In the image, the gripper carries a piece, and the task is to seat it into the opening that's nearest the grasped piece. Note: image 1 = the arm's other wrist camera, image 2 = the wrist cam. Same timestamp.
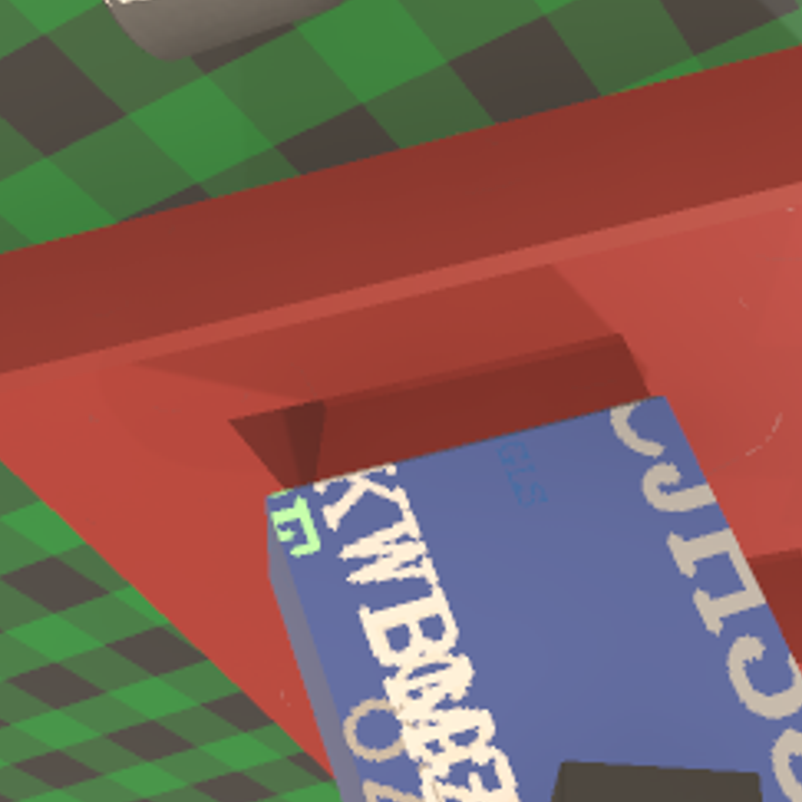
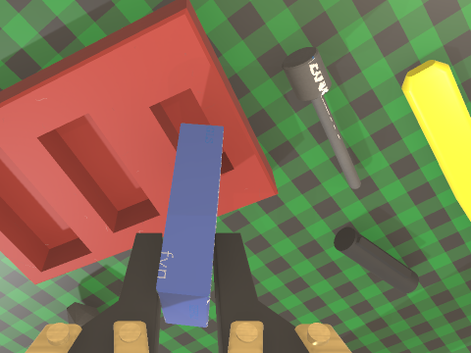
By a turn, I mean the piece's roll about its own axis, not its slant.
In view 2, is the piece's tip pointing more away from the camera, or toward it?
Away

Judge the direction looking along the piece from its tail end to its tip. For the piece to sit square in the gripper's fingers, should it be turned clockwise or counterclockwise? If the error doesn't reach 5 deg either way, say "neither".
neither
